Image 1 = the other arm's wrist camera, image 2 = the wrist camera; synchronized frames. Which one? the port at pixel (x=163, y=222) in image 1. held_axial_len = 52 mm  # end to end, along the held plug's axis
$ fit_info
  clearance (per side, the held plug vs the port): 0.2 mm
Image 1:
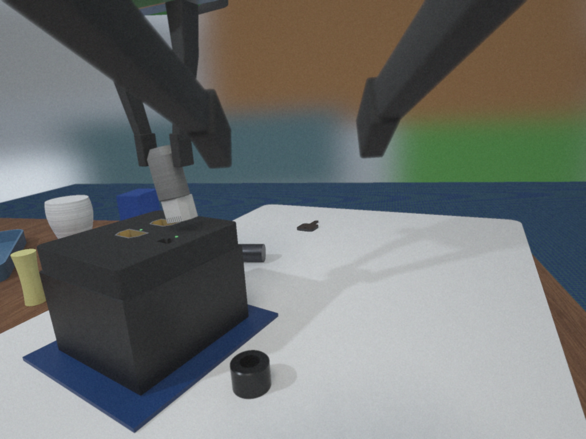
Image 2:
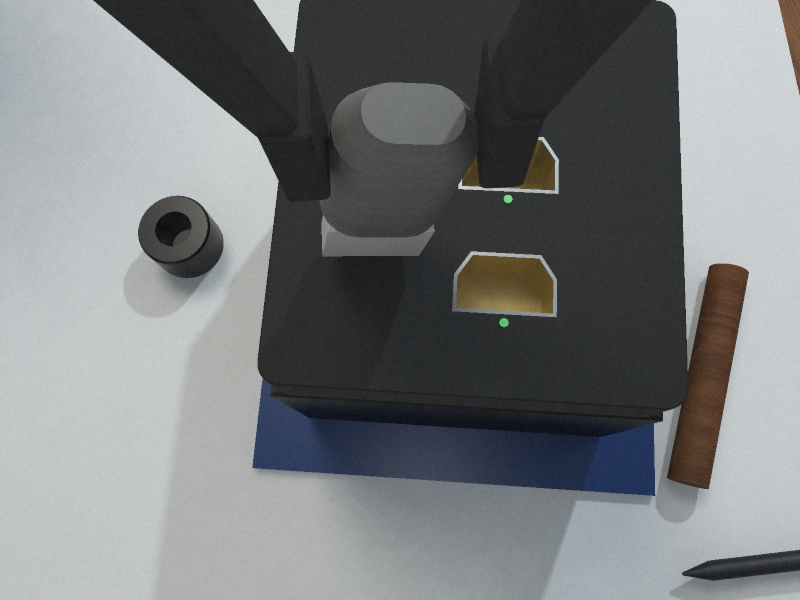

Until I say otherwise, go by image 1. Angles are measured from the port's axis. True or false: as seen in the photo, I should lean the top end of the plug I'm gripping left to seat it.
False
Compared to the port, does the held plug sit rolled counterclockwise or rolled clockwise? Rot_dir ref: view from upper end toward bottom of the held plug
Counterclockwise
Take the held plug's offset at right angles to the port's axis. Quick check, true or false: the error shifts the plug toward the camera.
True
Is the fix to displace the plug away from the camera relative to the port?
Yes
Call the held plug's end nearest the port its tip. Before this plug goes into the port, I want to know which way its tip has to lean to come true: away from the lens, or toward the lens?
Away from the lens
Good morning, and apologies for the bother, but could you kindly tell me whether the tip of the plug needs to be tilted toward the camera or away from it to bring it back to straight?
Away
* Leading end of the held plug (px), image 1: (181, 220)
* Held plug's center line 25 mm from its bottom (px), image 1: (171, 186)
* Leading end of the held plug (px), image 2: (369, 229)
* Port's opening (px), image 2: (505, 283)
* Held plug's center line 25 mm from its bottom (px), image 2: (386, 185)
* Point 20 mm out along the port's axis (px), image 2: (516, 256)
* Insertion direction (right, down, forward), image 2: [0.03, 0.25, 0.97]
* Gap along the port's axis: 8 mm
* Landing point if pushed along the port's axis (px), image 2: (372, 241)
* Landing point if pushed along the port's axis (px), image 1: (182, 230)
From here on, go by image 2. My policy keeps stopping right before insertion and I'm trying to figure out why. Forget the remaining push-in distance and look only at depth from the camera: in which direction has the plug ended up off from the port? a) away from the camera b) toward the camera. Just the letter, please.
a
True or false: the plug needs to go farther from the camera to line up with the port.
False
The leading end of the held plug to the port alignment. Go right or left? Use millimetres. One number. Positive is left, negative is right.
-31
